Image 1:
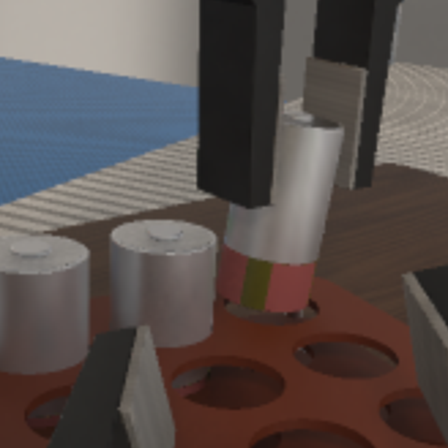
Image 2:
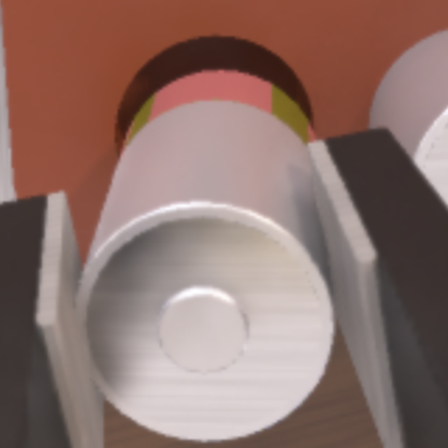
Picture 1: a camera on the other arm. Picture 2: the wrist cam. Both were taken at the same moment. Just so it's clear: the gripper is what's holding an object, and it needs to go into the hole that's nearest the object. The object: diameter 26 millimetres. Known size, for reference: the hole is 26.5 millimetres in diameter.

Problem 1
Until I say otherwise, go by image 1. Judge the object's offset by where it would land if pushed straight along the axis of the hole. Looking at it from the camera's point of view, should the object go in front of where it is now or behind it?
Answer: front

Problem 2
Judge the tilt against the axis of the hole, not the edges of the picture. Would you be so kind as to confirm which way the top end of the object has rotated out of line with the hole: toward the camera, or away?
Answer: Away

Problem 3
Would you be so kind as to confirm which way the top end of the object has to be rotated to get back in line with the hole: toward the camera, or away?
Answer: Toward

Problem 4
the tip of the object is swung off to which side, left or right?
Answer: left

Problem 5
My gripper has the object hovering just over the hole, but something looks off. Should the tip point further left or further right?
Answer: Further right.

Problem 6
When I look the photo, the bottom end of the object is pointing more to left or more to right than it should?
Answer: left

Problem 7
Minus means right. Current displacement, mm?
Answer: 2.8 mm

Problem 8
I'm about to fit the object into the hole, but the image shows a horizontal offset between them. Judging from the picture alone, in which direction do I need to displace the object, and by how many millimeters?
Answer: Right, 2.8 mm.

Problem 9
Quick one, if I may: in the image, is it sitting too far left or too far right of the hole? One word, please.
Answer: left
